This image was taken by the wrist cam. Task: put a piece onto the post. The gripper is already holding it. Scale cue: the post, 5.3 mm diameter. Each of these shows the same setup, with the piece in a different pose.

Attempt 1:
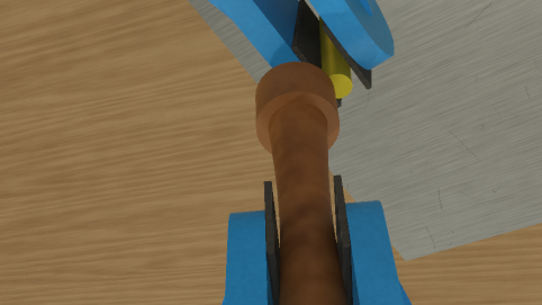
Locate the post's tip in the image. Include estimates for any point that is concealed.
(337, 86)
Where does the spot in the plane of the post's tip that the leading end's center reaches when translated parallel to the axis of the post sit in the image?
(295, 93)
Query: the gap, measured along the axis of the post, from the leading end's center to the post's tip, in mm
0.7 mm

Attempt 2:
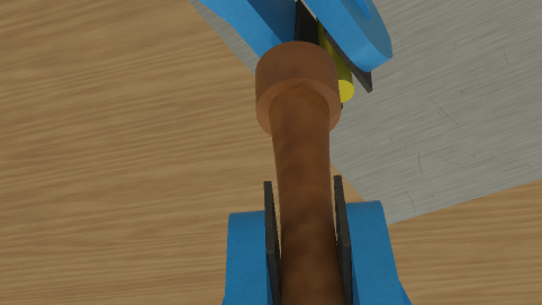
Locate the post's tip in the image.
(339, 91)
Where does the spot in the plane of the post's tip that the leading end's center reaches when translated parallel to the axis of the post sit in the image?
(295, 67)
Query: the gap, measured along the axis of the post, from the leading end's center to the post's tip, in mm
1.8 mm

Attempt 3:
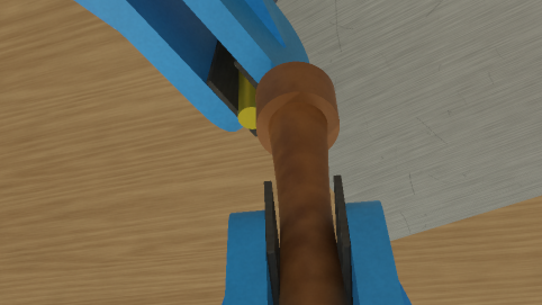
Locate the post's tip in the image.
(252, 118)
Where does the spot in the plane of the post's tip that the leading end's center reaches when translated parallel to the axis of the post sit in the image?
(295, 89)
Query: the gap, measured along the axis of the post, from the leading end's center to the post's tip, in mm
1.8 mm

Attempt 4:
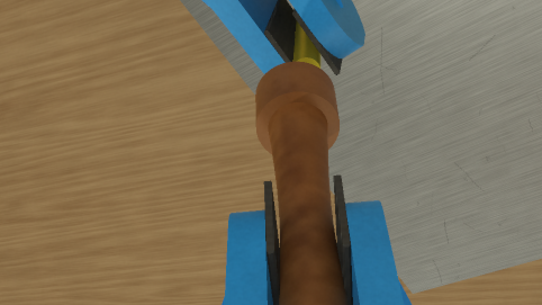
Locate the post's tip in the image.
(306, 70)
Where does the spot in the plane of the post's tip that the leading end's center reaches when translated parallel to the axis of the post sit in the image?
(297, 63)
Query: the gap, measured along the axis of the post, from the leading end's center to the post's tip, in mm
10.6 mm

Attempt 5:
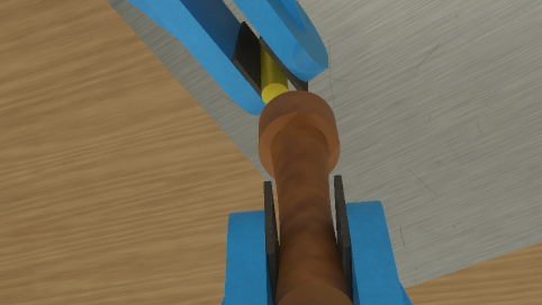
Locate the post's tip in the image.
(275, 95)
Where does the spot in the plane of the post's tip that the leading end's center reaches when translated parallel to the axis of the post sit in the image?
(294, 94)
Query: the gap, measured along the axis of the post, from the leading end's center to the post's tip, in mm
10.6 mm

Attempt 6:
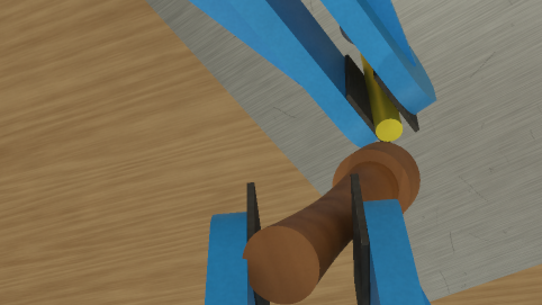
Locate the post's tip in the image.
(389, 130)
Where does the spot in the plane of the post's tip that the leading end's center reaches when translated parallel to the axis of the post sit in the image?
(375, 142)
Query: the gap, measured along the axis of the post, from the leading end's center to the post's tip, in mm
11.3 mm

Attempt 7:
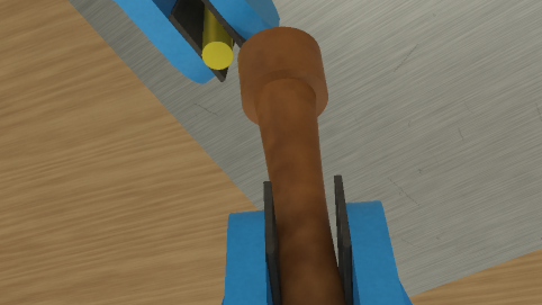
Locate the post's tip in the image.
(217, 55)
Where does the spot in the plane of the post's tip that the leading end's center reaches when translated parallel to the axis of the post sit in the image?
(278, 47)
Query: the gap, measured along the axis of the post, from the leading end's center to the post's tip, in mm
3.7 mm

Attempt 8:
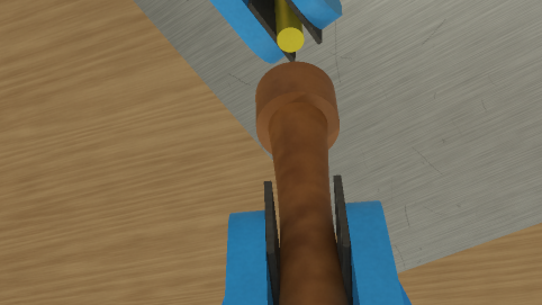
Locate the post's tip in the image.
(290, 40)
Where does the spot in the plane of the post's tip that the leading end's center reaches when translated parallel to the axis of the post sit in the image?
(290, 40)
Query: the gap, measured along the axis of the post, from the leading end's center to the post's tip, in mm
19.6 mm
